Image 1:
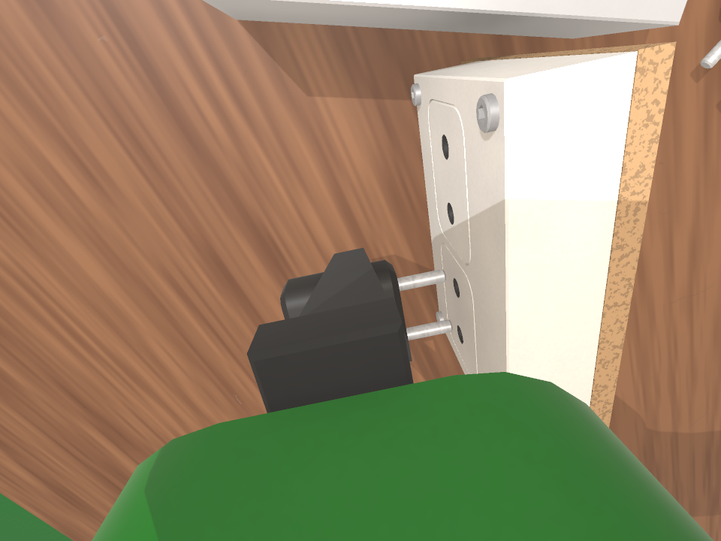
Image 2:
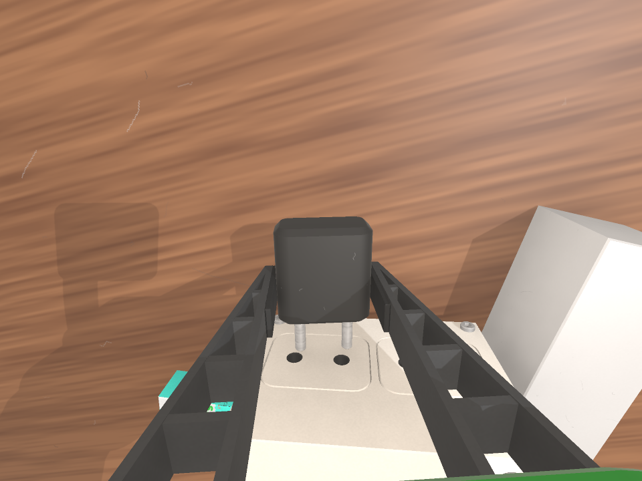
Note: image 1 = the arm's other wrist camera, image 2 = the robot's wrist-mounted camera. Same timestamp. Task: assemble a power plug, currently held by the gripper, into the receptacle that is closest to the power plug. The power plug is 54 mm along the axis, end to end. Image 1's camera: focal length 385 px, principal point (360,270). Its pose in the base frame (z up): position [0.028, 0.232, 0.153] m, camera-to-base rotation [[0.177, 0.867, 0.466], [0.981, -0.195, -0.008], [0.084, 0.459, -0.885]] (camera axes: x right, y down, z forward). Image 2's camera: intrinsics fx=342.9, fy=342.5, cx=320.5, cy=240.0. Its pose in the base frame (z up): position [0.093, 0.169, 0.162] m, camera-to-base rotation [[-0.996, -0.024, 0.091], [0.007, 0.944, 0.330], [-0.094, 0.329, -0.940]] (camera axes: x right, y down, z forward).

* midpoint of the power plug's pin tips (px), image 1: (448,300)
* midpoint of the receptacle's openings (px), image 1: (458,312)
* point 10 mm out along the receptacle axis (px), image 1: (428,318)
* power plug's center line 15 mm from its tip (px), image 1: (404,309)
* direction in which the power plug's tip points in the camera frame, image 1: [0.98, -0.20, -0.01]
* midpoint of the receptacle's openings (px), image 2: (317,358)
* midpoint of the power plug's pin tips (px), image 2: (323,347)
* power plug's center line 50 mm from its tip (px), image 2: (322,232)
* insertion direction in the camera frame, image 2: [0.01, 0.94, 0.33]
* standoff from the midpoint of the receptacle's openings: 0.2 cm
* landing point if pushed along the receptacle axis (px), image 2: (323,351)
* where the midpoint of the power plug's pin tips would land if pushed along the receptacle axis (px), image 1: (453,299)

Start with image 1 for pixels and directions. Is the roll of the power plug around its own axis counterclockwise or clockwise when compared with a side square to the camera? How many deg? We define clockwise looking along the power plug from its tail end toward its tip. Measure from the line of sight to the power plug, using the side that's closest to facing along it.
clockwise, 26°

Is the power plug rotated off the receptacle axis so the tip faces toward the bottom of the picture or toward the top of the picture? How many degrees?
0°

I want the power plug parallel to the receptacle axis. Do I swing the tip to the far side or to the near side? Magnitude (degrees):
0°

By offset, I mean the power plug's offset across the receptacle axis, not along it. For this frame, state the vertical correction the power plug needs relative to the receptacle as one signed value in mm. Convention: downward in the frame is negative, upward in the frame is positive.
-4 mm

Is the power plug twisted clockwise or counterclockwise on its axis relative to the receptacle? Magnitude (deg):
counterclockwise, 8°

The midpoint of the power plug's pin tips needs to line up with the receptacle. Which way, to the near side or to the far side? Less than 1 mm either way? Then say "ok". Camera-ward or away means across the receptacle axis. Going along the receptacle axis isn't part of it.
near side

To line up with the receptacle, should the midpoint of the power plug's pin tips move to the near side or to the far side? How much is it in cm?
near side, 0.3 cm

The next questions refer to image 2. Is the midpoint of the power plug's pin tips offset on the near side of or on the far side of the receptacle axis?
far side

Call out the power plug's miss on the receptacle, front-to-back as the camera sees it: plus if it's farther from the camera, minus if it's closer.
+4 mm
